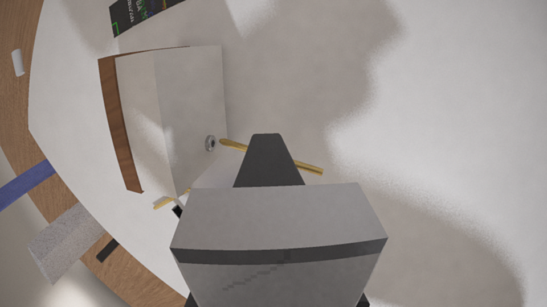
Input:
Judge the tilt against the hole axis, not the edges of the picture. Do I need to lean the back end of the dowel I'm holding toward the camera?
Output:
Yes.
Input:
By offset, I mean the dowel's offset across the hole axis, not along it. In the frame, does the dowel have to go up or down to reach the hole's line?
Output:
It has to go down in the frame.
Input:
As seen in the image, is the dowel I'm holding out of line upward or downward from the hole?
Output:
upward
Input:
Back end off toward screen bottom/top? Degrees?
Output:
Toward screen bottom, 12°
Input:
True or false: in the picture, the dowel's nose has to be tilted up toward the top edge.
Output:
False
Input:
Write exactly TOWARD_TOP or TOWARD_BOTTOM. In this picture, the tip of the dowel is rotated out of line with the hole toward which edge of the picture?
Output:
TOWARD_TOP
